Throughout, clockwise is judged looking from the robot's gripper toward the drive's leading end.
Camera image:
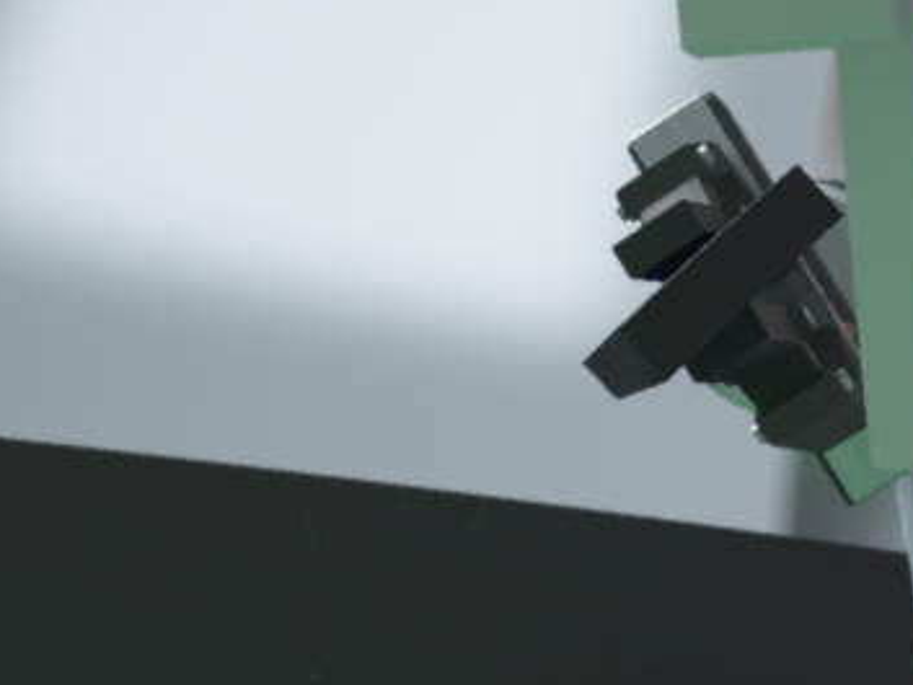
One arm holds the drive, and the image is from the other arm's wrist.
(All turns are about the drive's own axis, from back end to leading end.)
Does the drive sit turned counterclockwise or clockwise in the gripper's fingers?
Clockwise
